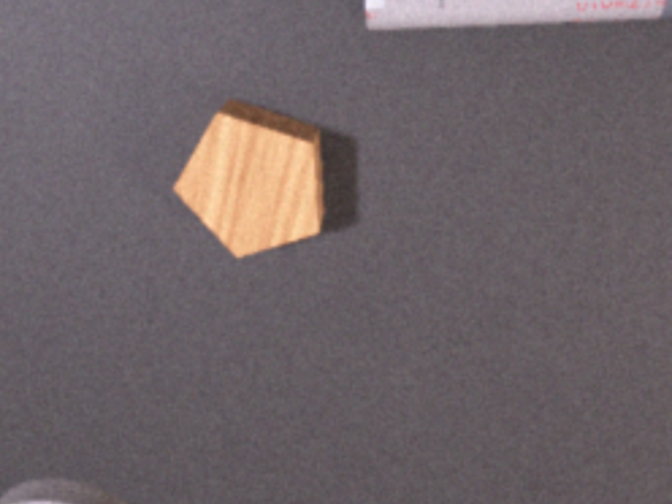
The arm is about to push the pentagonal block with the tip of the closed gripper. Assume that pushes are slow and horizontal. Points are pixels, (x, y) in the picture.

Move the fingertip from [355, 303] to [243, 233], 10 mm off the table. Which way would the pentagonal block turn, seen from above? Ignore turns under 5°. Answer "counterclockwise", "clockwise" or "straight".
clockwise
